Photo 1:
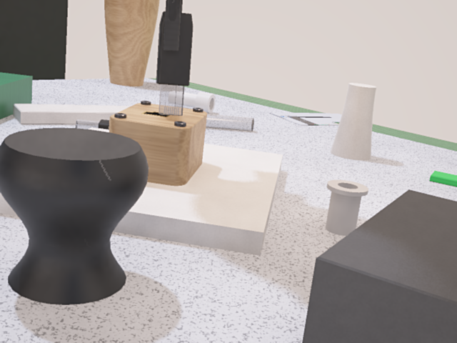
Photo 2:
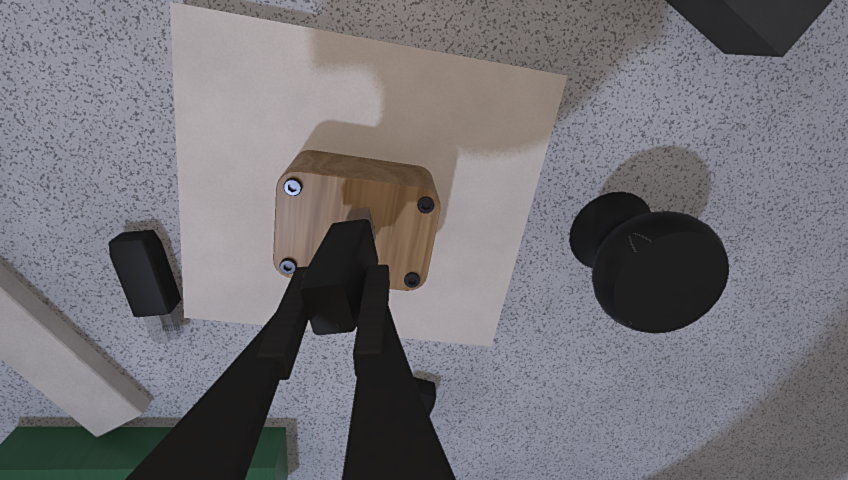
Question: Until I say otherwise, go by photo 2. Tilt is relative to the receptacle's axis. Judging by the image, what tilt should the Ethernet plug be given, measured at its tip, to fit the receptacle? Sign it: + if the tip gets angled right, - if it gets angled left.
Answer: -6.3°

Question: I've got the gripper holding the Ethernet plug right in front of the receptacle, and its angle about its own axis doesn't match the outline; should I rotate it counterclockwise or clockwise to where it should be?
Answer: Rotate it 18.6° clockwise.

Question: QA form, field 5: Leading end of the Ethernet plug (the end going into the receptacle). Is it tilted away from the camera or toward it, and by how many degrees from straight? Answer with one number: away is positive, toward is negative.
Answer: -2.9°

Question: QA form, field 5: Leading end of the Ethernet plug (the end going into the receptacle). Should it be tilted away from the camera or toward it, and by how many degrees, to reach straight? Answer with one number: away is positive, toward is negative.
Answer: 2.9°

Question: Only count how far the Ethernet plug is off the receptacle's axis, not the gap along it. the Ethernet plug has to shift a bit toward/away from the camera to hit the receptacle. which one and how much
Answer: away, 8 mm

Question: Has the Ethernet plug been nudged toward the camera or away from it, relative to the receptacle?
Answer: Toward it
